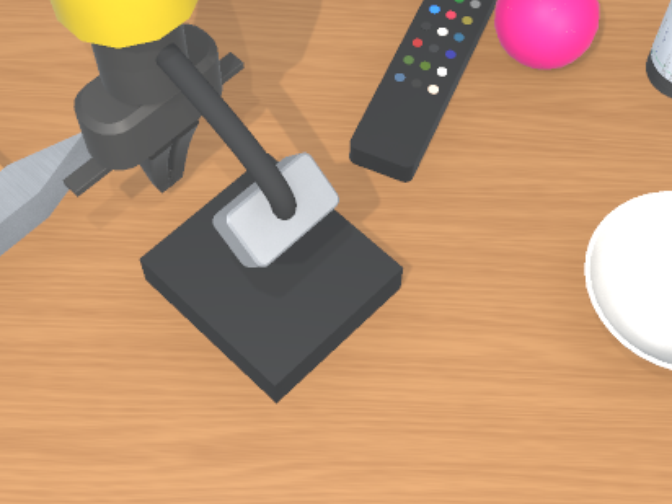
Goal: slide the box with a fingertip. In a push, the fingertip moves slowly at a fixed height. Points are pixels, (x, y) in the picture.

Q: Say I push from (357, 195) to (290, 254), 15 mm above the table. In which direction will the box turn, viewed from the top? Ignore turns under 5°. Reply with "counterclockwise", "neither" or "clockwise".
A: neither
